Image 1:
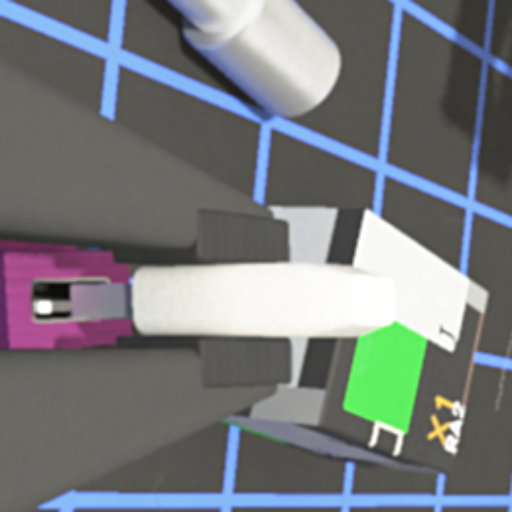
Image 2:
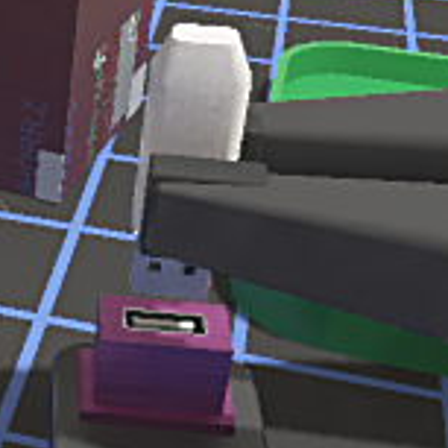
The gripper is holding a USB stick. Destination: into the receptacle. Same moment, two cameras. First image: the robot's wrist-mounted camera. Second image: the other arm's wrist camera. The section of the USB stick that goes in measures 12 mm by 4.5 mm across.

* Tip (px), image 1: [106, 302]
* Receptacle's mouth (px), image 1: [72, 299]
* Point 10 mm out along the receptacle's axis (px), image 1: [124, 303]
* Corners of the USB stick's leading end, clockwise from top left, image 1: [69, 284], [139, 287], [140, 319], [70, 318]
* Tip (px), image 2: [167, 289]
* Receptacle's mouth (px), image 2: [164, 321]
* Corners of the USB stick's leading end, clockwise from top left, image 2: [130, 277], [205, 285], [206, 302], [129, 293]
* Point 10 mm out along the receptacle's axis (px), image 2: [172, 270]
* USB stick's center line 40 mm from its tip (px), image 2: [201, 66]
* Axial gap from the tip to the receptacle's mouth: 6.3 mm
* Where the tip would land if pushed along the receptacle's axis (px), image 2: [162, 321]
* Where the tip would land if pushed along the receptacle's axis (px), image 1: [73, 300]
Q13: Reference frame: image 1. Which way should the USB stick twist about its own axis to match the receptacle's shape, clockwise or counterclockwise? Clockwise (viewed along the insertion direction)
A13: Counterclockwise
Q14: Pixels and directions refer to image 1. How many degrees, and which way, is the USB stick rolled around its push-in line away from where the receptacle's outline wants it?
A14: 4° clockwise.
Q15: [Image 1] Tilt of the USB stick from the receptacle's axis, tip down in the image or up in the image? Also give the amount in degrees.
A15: Down, 3 degrees
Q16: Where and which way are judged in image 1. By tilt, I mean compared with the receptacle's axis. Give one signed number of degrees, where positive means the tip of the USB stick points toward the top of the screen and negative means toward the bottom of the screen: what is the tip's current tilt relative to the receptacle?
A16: -3
